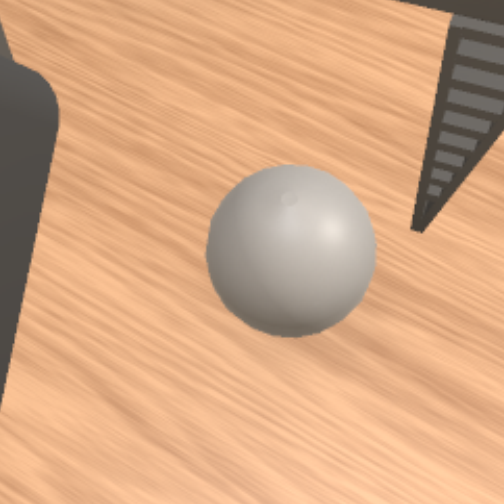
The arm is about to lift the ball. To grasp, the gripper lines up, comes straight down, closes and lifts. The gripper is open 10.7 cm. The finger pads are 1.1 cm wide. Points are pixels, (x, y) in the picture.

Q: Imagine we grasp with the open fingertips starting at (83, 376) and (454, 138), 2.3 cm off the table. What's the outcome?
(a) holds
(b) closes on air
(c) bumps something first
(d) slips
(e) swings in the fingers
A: a
